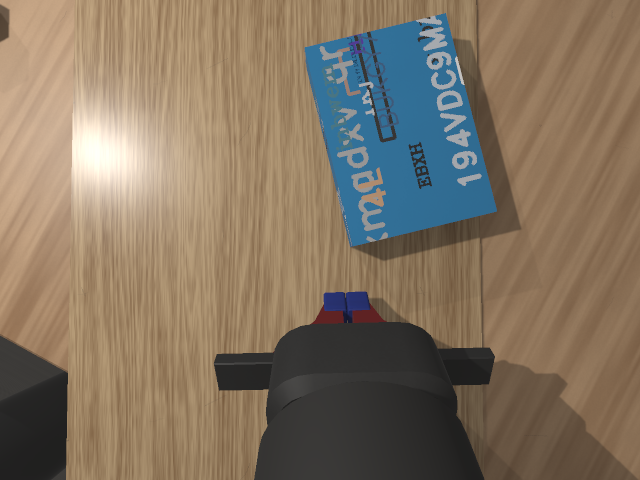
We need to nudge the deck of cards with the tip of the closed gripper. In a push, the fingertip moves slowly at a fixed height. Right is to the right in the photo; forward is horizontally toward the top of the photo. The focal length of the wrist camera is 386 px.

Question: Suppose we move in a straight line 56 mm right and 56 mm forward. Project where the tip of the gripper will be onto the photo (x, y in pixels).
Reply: [457, 186]

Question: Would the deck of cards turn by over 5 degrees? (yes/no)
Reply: yes

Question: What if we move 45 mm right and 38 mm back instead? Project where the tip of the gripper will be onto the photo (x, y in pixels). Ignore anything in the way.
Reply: [437, 377]
